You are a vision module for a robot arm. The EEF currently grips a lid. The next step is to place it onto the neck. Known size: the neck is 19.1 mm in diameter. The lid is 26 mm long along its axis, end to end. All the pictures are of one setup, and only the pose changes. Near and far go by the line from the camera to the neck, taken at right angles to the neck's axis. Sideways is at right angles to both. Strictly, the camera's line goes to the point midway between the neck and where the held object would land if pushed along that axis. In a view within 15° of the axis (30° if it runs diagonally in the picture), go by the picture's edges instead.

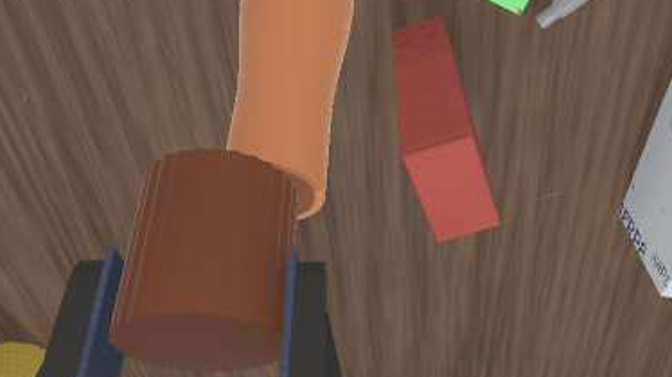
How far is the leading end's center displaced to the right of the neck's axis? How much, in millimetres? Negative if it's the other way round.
-8
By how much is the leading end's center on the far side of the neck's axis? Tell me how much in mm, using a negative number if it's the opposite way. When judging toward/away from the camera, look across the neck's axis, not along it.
-9
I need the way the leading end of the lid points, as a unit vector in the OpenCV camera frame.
[-0.03, -0.86, 0.51]

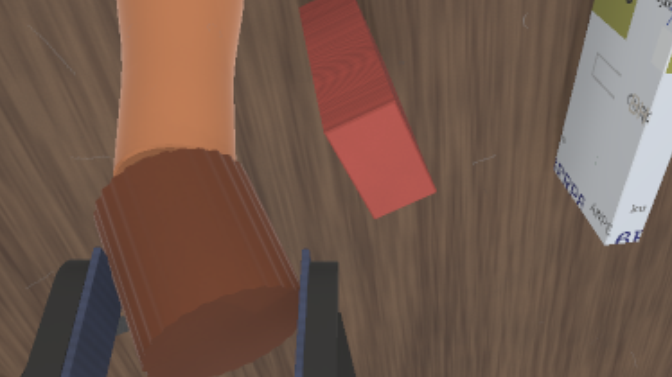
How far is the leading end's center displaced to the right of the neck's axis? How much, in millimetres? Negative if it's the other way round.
0
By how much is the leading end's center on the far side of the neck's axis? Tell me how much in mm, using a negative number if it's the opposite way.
0
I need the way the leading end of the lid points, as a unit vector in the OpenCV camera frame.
[-0.47, -0.76, 0.45]

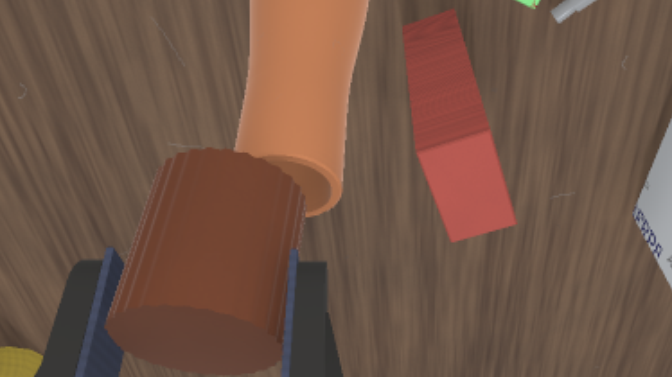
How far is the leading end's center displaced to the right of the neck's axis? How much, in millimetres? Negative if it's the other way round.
-8
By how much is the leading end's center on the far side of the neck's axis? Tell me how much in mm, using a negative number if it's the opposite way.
-1
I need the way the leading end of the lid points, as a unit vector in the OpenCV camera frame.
[0.04, -0.83, 0.56]

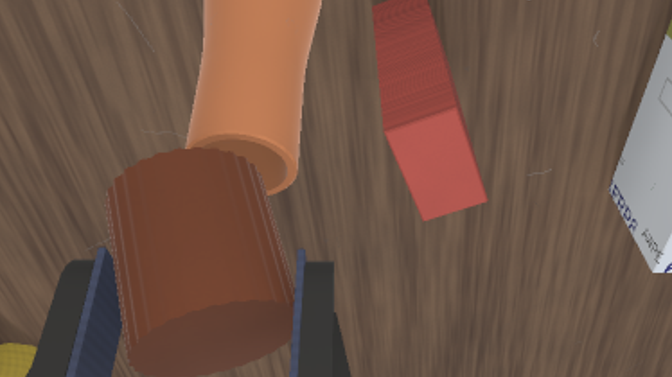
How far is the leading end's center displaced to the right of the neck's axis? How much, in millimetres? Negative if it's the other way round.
-8
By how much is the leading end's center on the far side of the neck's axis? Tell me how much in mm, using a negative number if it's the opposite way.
-1
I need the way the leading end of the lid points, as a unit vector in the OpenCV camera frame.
[-0.34, -0.82, 0.46]

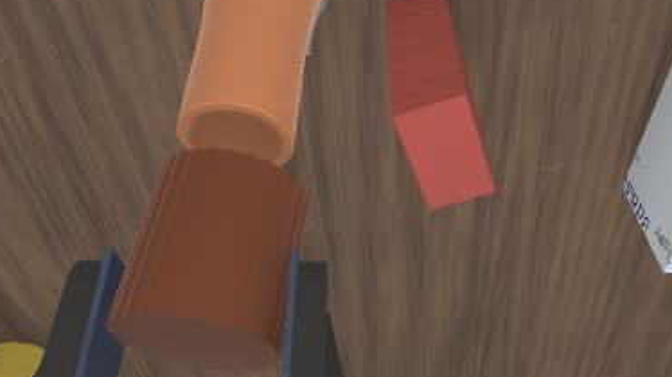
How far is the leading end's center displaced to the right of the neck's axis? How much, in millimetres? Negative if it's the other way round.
2
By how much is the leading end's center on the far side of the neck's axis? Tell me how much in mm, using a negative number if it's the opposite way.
2
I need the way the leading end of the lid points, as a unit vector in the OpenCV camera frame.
[0.09, -0.87, 0.49]

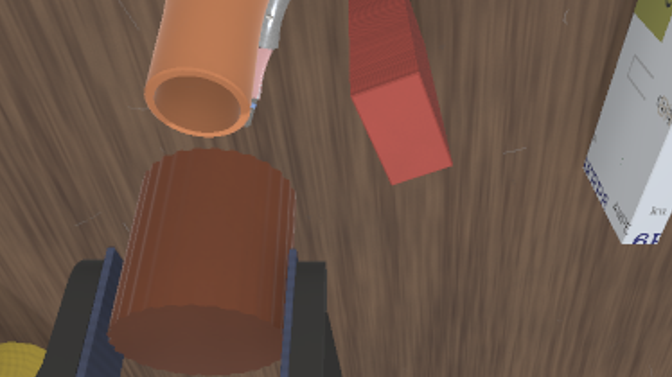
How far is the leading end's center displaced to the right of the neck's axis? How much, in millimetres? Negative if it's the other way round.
6
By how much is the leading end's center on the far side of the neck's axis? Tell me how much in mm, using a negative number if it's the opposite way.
-6
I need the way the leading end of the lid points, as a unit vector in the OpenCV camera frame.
[-0.06, -0.83, 0.56]

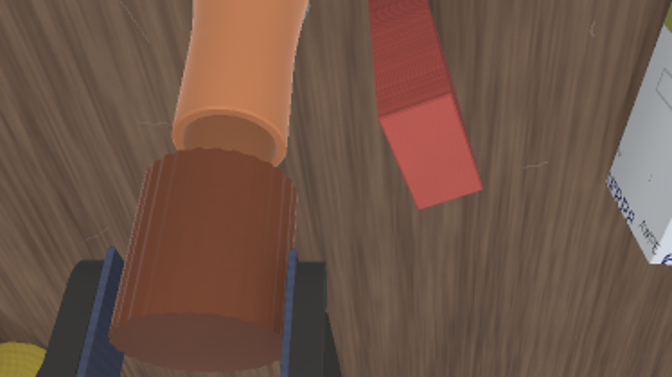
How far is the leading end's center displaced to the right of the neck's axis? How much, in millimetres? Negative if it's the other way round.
0
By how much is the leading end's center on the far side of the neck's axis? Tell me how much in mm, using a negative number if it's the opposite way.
0
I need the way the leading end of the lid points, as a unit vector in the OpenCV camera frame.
[-0.03, -0.86, 0.51]

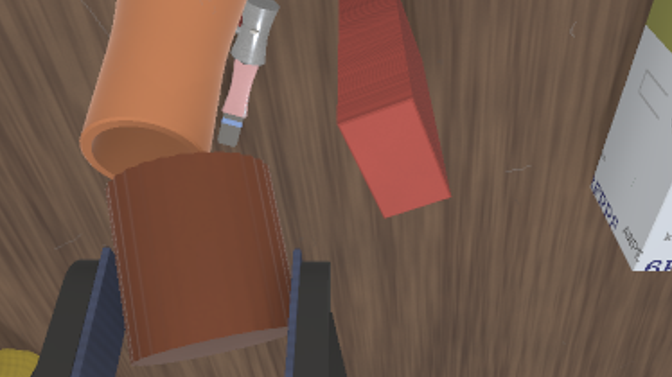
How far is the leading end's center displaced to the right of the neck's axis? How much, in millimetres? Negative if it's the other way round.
7
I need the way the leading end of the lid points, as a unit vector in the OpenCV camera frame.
[-0.24, -0.95, 0.21]
